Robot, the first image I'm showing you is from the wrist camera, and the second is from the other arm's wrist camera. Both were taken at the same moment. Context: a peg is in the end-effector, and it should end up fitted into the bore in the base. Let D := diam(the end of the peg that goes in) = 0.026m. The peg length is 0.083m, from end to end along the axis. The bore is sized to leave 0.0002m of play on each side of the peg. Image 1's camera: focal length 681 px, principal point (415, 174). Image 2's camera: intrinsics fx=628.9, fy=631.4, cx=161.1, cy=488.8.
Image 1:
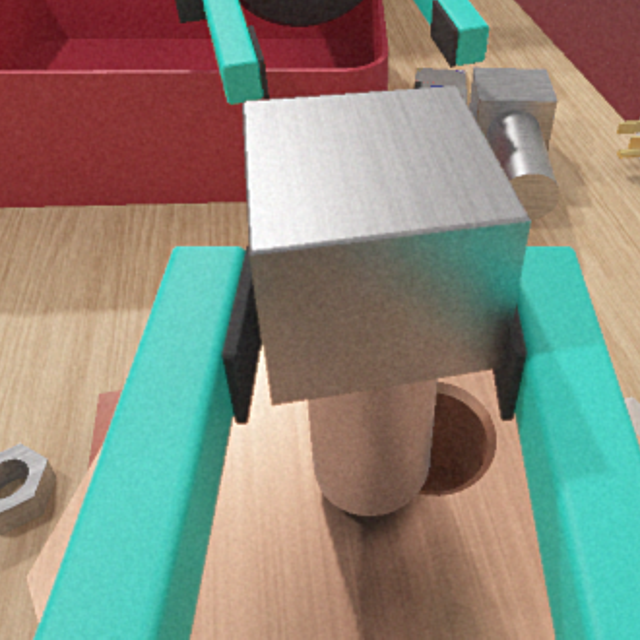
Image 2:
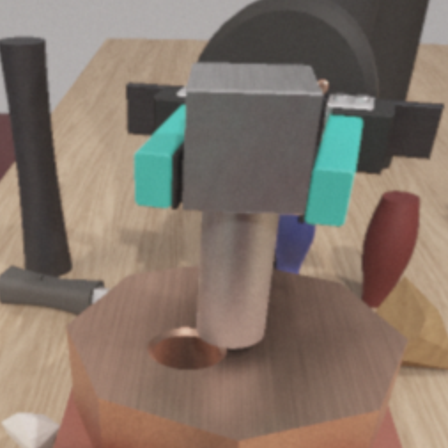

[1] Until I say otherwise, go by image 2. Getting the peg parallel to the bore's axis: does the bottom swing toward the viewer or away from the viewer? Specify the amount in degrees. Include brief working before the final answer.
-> Bottom at (229, 330)
50 mm back along its center line: (242, 193)
If it were straight, that would be at (242, 193)
The difference has a component of 0.0 px away from the viewer
At about 1.05 px/mm, that's 0.0 / 1.05 = 0.0 mm
Its top leans asin(0.0 / 50) = 0° that way
Answer: 0°
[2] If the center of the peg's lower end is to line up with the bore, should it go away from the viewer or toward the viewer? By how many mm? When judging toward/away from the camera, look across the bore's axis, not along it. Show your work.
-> Image 2: bottom at (229, 330), bore at (187, 348)
Image 1: bottom at (371, 458), bore at (433, 434)
Let g be the gap along the axis, d the offset away from image 2's camera, and s the offset to the right in image 2
s ≈ 16.0 mm
In image 2 it looks 7.2 mm out along the axis: 0.86 g + 0.51 d - 0.02 s = 7.2
In image 1 it looks -6.4 mm out along the axis: 0.54 g - 0.8 d - 0.27 s = -6.4
Solving: g = 5.1 mm, d = 6.1 mm
Answer: toward, 6.1 mm
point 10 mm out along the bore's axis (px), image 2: (187, 324)
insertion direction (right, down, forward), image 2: [-0.01, 0.73, 0.69]
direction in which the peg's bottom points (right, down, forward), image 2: [-0.01, 0.73, 0.69]
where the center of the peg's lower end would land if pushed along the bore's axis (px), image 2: (228, 342)
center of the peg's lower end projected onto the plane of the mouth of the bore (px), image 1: (371, 470)
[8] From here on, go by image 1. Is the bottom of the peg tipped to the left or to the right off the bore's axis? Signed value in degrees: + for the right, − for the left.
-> 0
